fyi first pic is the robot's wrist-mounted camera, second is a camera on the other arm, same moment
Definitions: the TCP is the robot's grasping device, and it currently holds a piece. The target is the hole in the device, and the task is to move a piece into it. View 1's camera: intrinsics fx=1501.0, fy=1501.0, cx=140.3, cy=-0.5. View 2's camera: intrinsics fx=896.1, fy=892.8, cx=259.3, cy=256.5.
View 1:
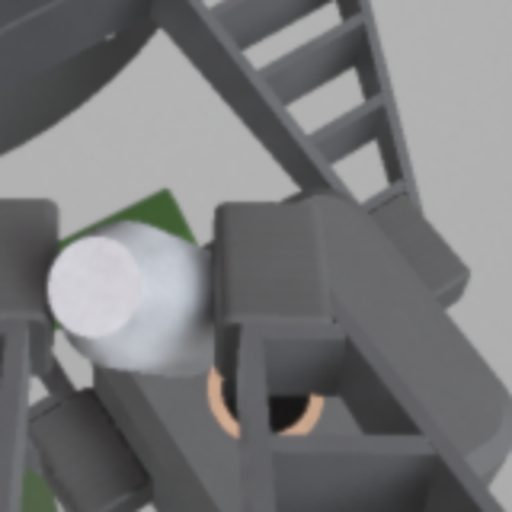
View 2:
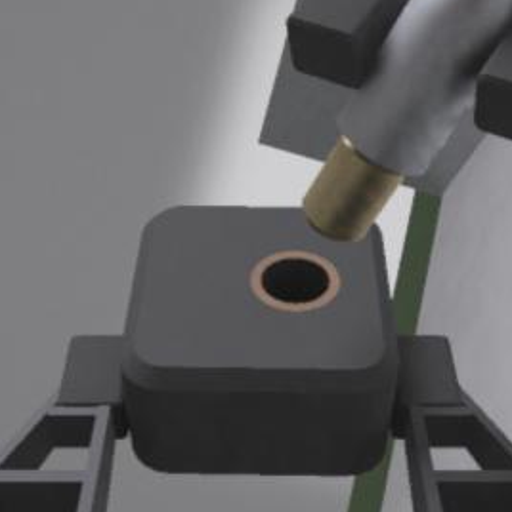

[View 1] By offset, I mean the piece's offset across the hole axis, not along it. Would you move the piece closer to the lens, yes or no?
Yes

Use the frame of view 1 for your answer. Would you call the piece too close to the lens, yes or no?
No

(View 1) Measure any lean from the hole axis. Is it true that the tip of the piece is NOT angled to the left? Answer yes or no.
yes

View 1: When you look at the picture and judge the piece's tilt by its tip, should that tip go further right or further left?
The tip should go further left.

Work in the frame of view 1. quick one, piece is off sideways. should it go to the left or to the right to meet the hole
to the right

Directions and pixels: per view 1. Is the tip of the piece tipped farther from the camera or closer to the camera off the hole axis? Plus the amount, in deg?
Farther, 23 deg
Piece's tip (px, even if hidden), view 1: [219, 320]
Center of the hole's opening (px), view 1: [265, 390]
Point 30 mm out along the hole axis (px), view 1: [289, 277]
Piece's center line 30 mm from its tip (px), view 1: [127, 295]
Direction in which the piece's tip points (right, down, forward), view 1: [0.32, 0.27, 0.91]
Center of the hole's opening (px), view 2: [295, 280]
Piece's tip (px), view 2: [327, 225]
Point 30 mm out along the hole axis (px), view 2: [301, 106]
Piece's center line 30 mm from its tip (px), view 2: [453, 35]
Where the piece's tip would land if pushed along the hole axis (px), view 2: [322, 303]
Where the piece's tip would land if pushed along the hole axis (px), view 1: [213, 371]

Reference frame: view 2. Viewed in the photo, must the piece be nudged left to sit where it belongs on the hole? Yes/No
Yes

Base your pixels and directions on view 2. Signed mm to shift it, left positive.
4.2 mm

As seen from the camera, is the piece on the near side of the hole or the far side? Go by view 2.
near
